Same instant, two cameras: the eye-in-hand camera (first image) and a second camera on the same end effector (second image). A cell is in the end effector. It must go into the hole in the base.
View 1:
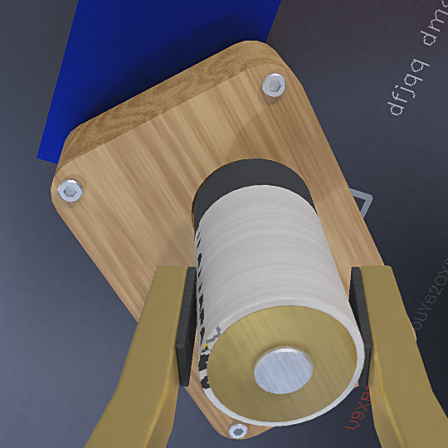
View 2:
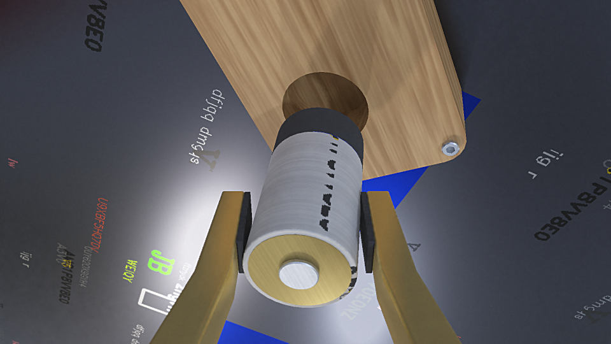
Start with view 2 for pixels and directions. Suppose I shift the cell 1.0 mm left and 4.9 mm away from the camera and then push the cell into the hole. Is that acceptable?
Not yet. That move goes the wrong way. Tilt the cell's tail end 2.5 degrees left and 3.9 degrees away from the camera, pivoting on its tip. Shift the cell 1.0 mm left and 4.9 mm toward the camera. Then guide it straight in.

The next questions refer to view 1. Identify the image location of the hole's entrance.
[248, 212]

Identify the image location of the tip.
[253, 212]

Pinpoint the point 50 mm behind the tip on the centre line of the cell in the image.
[282, 367]

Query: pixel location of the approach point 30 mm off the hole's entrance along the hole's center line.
[269, 277]

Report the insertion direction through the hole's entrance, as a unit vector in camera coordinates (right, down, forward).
[-0.17, -0.44, 0.88]

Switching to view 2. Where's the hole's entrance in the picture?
[324, 110]

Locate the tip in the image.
[320, 144]

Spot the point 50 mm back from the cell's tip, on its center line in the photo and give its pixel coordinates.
[299, 272]

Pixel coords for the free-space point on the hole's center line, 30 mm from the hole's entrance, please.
[308, 174]

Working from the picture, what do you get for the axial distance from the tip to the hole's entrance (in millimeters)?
10.5 mm

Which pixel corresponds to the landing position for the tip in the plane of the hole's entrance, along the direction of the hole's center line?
[325, 123]

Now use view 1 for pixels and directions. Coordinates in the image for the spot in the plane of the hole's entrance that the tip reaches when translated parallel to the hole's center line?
[247, 193]

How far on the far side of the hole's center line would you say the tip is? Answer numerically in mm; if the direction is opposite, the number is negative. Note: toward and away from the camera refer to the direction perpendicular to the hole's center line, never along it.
-4.9

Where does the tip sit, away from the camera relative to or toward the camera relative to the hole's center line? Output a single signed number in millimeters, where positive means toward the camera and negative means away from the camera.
4.9
